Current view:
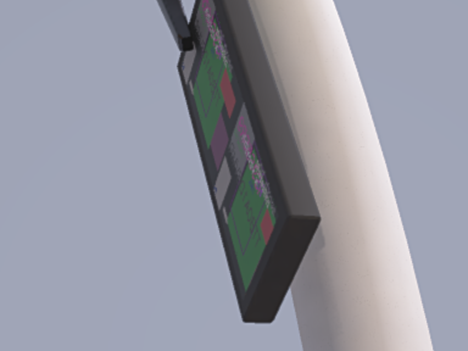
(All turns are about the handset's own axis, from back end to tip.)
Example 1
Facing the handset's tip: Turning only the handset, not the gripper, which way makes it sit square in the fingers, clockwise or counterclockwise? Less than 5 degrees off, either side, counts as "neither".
Counterclockwise

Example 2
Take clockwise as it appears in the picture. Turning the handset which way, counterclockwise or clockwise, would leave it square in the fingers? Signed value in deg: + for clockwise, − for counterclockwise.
-18.7

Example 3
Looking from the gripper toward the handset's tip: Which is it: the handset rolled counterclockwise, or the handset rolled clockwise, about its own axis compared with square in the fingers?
Counterclockwise

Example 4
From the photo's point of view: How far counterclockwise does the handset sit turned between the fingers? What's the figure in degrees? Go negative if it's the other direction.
-18.7
